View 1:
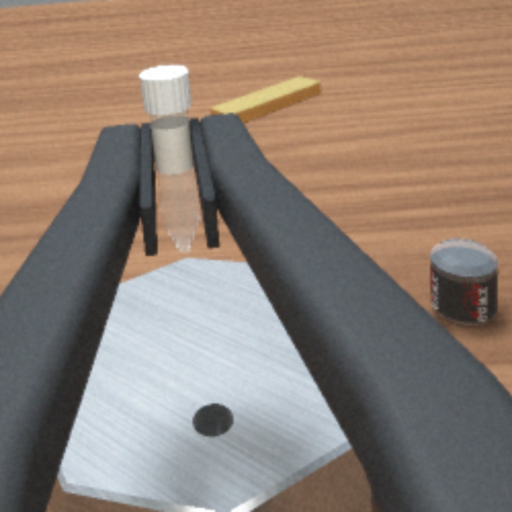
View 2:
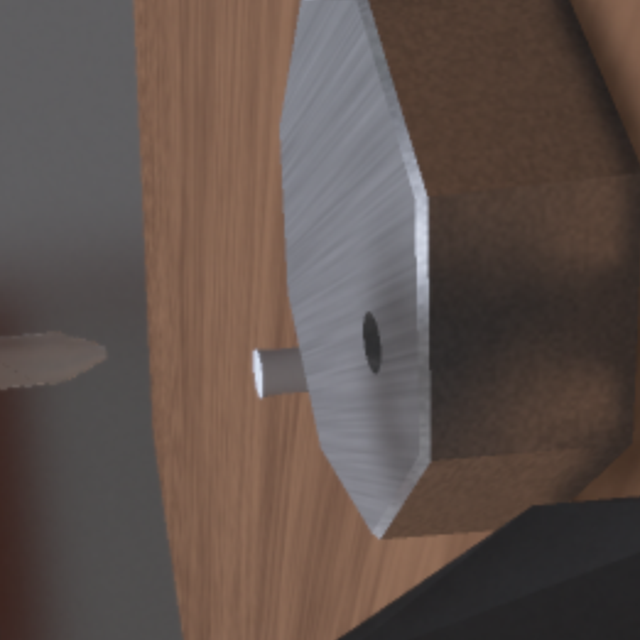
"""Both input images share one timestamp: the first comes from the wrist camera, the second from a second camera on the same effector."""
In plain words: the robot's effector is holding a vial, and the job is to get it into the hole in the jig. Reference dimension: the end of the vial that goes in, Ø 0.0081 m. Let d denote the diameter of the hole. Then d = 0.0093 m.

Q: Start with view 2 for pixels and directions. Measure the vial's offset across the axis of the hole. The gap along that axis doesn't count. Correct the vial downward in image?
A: Yes
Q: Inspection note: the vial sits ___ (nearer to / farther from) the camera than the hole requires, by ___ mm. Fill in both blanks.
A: Farther from, 6.0 mm
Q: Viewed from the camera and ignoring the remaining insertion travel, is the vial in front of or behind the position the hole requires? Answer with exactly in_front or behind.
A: behind
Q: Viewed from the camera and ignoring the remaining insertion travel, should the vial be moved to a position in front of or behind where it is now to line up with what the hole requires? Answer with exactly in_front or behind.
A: in_front
